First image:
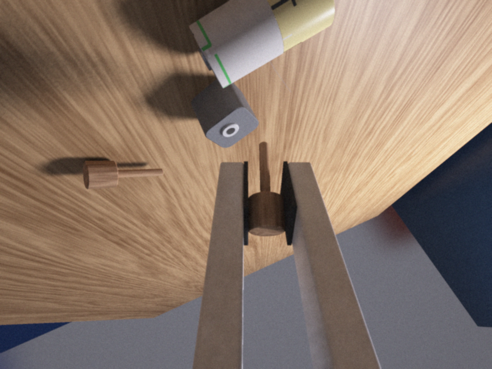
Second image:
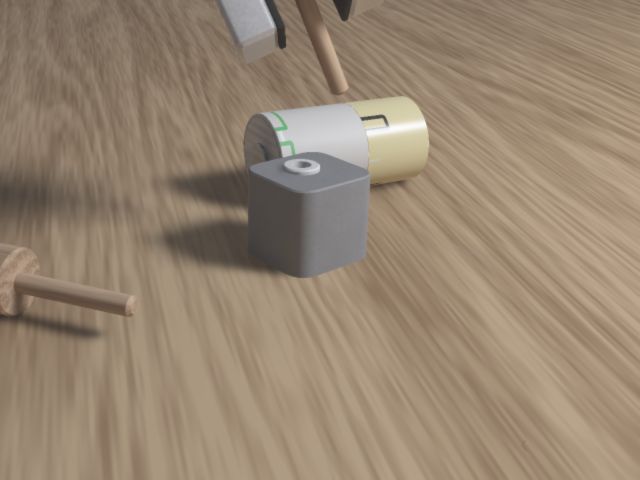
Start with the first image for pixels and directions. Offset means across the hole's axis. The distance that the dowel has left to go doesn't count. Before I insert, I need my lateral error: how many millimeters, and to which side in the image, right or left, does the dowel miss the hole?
11.7 mm, right
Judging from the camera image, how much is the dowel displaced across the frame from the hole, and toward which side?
11.7 mm toward the right
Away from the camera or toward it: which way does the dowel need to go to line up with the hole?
away
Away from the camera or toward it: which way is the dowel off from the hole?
toward
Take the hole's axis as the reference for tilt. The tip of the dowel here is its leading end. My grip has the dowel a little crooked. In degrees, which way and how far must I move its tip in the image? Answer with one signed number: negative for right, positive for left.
22°
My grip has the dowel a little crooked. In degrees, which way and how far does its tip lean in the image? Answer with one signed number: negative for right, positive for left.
-22°
